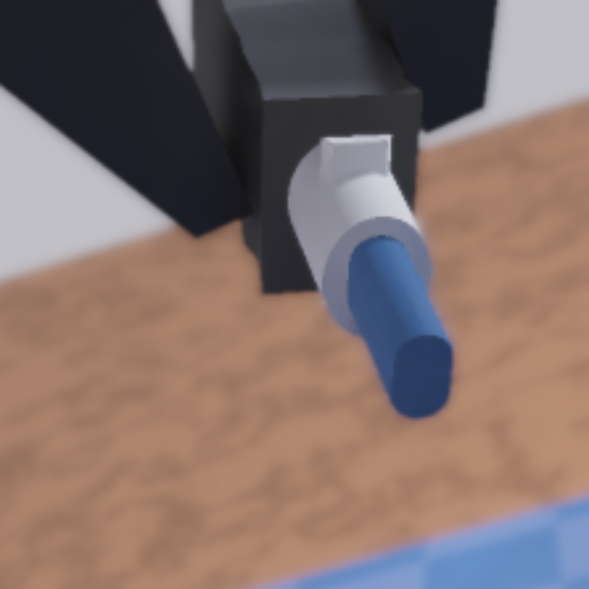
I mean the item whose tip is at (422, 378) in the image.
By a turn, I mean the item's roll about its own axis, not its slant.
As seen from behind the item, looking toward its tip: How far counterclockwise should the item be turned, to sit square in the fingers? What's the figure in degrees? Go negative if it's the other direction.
-22.1
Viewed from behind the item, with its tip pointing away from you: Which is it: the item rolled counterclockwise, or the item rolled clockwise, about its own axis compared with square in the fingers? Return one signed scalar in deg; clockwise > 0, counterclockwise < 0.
-22.1
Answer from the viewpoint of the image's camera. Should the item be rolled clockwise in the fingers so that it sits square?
no
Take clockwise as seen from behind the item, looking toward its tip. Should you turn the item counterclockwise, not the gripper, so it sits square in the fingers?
no
